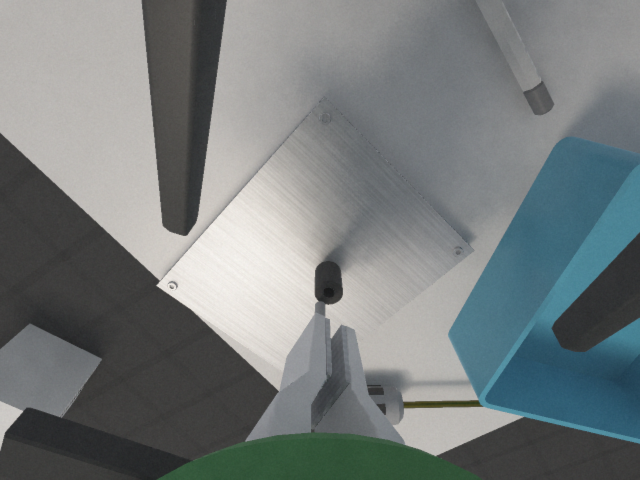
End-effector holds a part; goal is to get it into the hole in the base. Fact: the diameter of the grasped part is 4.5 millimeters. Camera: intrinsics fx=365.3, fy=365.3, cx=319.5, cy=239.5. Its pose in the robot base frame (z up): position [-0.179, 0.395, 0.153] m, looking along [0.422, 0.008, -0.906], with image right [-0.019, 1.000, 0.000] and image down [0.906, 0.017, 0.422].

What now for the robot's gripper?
Shift the part 0.37 cm to the right and 0.54 cm nearer to the camera. Then push it straight in.
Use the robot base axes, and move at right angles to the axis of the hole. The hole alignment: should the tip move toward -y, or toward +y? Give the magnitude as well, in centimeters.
0.35 cm +y
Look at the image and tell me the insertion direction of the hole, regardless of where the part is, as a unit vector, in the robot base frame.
[0.00, 0.00, -1.00]
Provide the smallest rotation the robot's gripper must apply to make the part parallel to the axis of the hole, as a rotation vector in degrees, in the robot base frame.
[0, 0, 0]
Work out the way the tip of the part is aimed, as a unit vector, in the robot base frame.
[0.00, 0.00, -1.00]
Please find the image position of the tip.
[320, 305]
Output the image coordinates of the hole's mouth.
[328, 292]
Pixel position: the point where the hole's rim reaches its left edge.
[323, 292]
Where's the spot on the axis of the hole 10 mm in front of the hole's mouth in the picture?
[329, 306]
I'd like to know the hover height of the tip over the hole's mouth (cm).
0.14
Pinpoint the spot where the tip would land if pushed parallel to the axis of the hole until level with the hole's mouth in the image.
[320, 303]
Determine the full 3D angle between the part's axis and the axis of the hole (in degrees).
0
